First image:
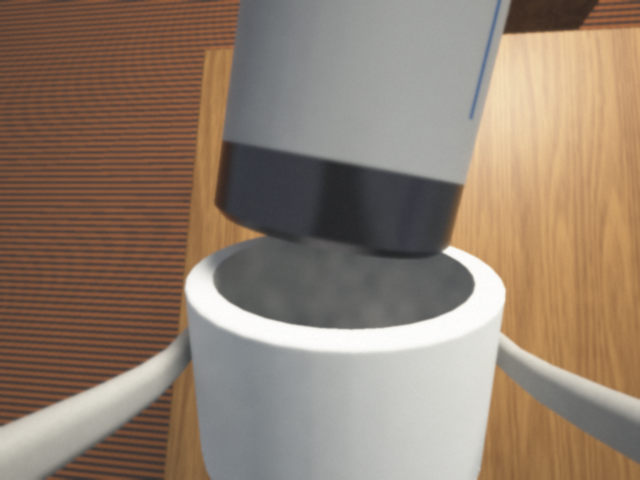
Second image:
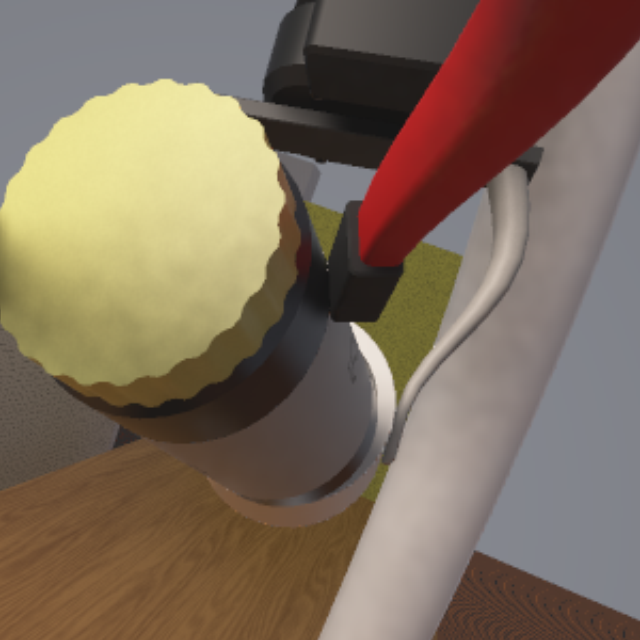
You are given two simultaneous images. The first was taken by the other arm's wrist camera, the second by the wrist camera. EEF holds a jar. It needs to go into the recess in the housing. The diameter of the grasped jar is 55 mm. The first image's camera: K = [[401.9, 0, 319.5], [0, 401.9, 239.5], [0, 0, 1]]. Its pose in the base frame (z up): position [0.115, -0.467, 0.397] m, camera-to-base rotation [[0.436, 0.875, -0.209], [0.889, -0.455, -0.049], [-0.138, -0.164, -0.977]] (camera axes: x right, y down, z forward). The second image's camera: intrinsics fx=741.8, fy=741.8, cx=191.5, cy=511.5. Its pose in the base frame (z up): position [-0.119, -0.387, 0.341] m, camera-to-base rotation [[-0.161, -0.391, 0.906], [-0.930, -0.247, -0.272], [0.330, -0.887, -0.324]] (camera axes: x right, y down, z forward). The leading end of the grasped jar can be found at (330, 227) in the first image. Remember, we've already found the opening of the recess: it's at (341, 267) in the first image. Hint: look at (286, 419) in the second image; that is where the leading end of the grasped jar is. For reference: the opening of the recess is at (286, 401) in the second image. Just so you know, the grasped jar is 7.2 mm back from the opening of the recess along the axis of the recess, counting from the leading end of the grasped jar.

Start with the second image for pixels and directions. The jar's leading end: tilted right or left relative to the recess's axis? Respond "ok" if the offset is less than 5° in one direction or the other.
Right
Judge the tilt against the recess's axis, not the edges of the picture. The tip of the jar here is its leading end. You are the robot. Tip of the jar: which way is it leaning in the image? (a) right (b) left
a
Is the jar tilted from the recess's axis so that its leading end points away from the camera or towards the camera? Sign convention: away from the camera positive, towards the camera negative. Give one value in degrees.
1
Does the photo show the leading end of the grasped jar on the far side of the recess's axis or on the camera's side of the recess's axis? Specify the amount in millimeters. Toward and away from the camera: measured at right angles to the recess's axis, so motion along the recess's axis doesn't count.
Camera's side, 8.3 mm
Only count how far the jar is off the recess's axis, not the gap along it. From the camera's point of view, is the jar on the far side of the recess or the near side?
The near side
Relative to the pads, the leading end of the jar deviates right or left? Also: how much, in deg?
Right, 20°
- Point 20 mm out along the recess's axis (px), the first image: (343, 178)
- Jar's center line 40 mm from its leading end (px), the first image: (363, 52)
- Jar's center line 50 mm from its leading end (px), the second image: (240, 365)
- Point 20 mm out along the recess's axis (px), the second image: (284, 378)
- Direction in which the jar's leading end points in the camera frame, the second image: [0.34, 0.15, 0.93]
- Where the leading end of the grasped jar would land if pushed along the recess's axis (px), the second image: (287, 426)
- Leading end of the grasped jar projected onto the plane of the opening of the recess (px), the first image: (330, 256)
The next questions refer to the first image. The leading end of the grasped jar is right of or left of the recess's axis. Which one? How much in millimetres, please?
Left, 2.8 mm
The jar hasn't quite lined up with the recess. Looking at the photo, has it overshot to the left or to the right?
It has overshot to the left.
